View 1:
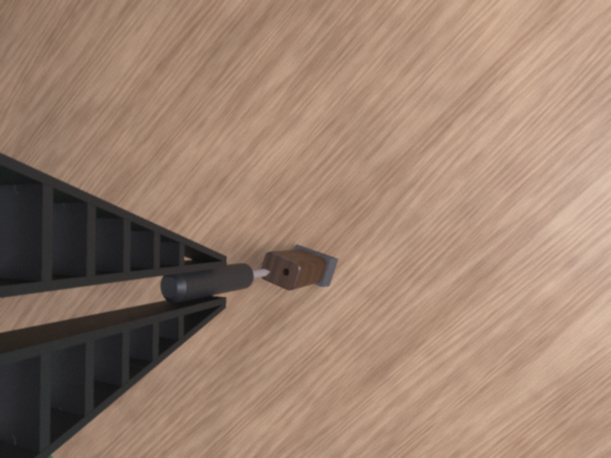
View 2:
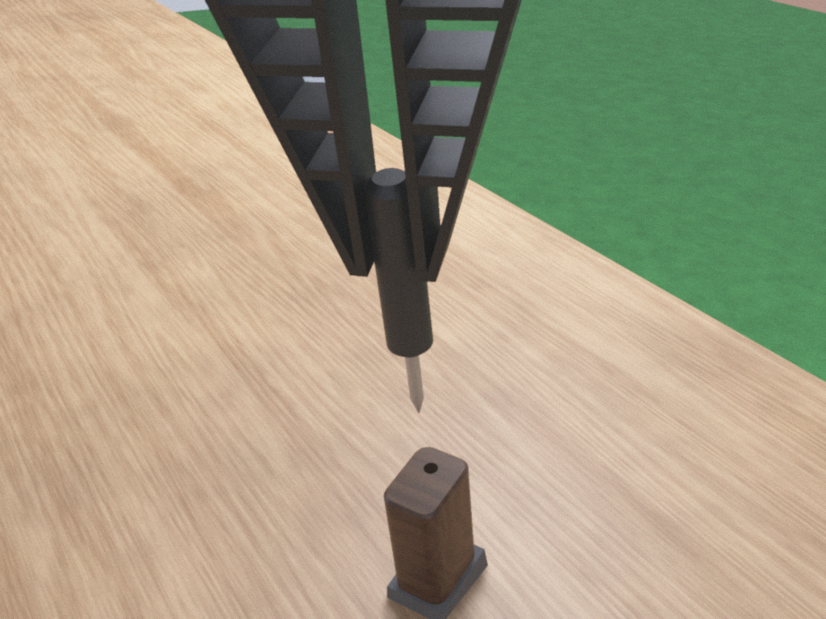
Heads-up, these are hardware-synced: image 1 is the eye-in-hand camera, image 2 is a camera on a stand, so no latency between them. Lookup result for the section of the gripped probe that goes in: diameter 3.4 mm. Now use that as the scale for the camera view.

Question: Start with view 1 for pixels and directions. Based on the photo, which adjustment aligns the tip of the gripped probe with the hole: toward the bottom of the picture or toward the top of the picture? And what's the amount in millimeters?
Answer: 1.6 mm down
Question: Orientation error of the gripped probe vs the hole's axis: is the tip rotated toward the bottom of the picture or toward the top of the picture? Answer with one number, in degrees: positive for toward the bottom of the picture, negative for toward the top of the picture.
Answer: 1
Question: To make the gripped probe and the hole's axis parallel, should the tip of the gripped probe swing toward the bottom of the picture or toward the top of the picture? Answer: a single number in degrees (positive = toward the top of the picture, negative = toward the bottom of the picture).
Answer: 1
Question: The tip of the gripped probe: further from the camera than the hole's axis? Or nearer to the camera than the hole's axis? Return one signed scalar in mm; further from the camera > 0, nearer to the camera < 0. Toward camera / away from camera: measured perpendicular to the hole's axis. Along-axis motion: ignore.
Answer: -1.4
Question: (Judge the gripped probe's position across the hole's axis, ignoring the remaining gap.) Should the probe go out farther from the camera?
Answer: Yes
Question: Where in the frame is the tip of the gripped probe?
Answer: [269, 271]
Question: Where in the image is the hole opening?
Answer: [285, 272]
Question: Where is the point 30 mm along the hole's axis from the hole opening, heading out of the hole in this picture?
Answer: [255, 277]
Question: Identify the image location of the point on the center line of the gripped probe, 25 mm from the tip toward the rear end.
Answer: [240, 276]
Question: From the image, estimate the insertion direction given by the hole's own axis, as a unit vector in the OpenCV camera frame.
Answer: [0.41, 0.01, 0.91]
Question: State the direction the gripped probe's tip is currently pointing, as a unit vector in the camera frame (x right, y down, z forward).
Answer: [0.41, 0.02, 0.91]
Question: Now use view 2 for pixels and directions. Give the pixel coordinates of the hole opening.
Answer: [430, 468]
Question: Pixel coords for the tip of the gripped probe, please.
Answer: [418, 412]
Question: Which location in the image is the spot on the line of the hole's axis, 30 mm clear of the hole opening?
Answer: [421, 384]
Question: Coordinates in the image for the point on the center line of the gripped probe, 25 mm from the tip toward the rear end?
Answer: [409, 336]
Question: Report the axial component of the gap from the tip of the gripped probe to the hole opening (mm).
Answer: 19.3
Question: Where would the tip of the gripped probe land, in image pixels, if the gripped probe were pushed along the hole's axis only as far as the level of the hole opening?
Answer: [424, 464]
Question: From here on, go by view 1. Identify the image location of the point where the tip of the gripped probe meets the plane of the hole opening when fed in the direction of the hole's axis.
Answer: [287, 268]
